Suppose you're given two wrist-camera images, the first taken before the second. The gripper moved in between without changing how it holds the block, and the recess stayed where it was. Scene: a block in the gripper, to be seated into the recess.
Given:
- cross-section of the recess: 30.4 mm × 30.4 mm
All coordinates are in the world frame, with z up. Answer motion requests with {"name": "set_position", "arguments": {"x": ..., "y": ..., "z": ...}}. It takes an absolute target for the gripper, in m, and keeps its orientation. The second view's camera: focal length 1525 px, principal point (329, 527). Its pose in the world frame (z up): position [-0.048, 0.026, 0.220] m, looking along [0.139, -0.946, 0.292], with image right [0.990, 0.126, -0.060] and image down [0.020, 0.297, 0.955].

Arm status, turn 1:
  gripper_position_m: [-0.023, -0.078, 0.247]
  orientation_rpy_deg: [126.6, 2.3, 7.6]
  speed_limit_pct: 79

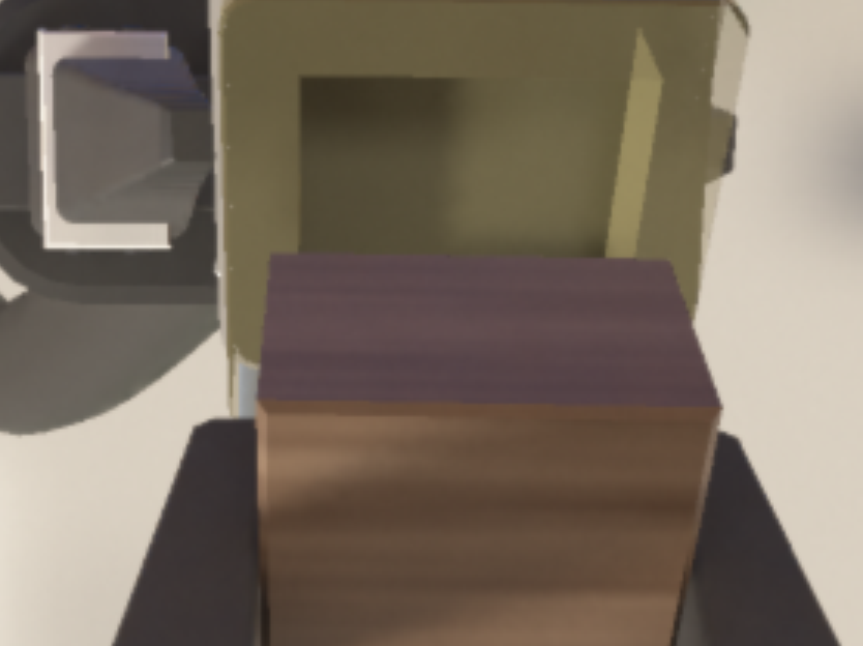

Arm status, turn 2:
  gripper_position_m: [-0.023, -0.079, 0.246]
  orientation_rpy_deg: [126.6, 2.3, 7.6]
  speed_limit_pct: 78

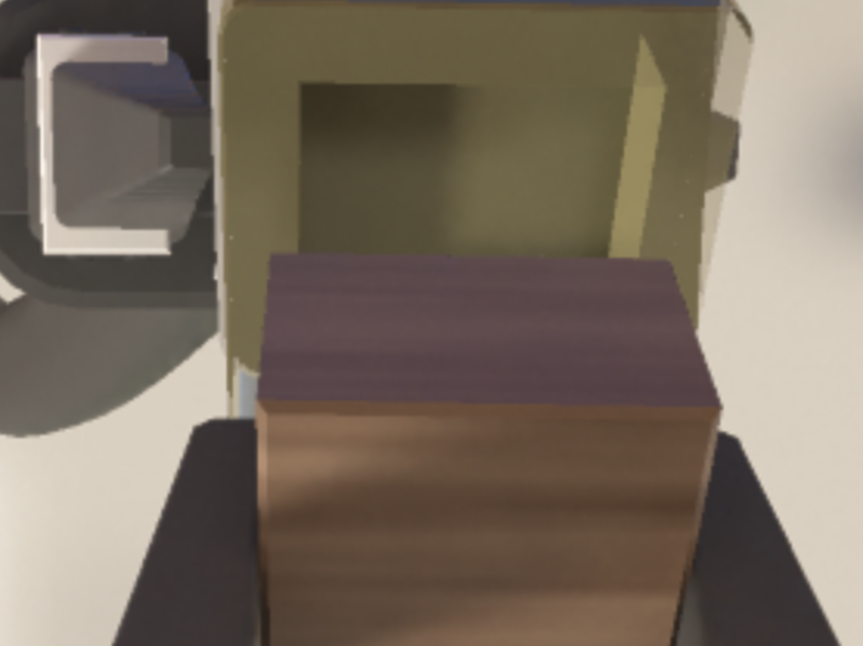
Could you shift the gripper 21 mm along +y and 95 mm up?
{"name": "set_position", "arguments": {"x": -0.023, "y": -0.058, "z": 0.341}}
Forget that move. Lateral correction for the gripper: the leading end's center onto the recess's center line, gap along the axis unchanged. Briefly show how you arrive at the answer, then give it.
Now at [-0.023, -0.079, 0.246]
Move by [0.003, 0.000, 0.000]
x: -0.023 + 0.003 = -0.020
y: -0.079 + 0.000 = -0.079
z: 0.246 + 0.000 = 0.246
So: {"name": "set_position", "arguments": {"x": -0.020, "y": -0.079, "z": 0.246}}
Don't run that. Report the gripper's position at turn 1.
[-0.023, -0.078, 0.247]
